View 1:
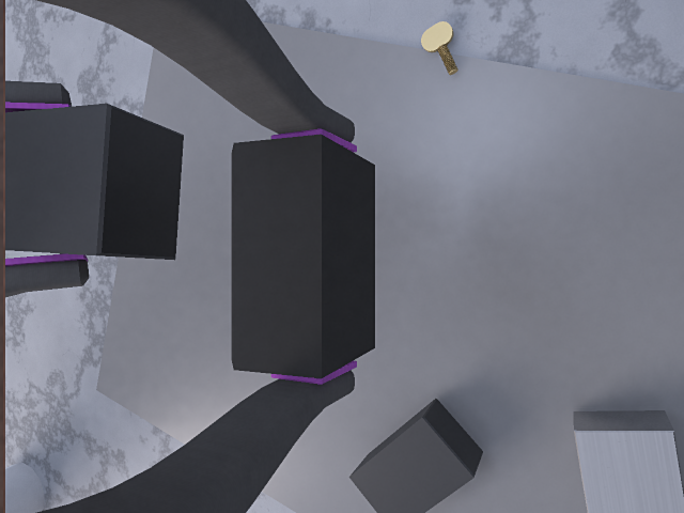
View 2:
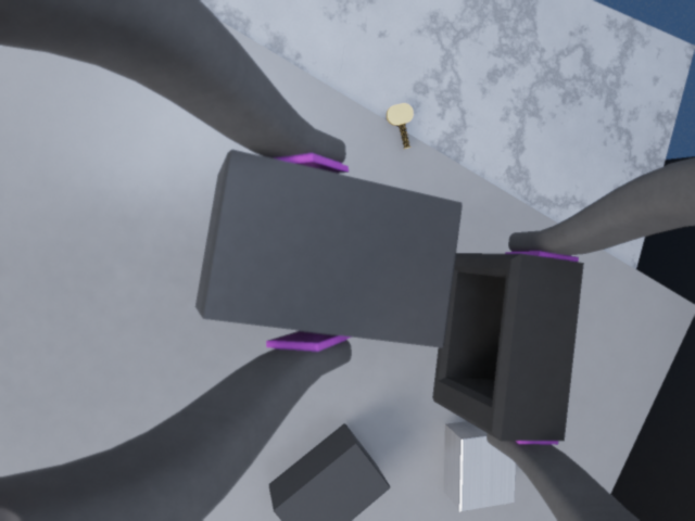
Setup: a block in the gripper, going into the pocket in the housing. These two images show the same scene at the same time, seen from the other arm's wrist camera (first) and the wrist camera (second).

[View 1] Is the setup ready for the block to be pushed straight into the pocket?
Not yet. Tilt the block's rear end 3 deg down in the image, pivoting on its tip. Twist it 3 deg clockwise, as seen from its rear end. Shift the block 19.7 mm down in the image and 17.7 mm away from the camera. Then slide it straight in.
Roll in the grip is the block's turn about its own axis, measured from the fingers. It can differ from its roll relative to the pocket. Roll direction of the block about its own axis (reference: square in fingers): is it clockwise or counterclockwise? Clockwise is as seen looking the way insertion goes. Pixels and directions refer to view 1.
counterclockwise
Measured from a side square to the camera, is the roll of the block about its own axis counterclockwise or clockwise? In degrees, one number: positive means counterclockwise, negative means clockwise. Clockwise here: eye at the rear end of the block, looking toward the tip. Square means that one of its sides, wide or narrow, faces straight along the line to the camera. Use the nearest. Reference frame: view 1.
10
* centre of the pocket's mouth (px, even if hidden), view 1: (266, 249)
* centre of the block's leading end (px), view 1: (146, 189)
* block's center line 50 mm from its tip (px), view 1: (30, 189)
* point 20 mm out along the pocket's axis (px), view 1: (213, 250)
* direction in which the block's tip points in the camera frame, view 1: [0.93, 0.04, -0.37]
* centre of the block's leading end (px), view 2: (428, 274)
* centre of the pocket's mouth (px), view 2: (469, 330)
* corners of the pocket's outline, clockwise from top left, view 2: (453, 271), (503, 274), (489, 400), (441, 377)
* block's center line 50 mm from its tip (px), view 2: (270, 247)
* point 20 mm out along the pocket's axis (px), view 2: (421, 325)
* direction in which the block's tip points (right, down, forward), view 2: [0.93, 0.16, 0.32]
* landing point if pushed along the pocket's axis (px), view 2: (508, 284)
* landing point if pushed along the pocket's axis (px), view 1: (231, 183)
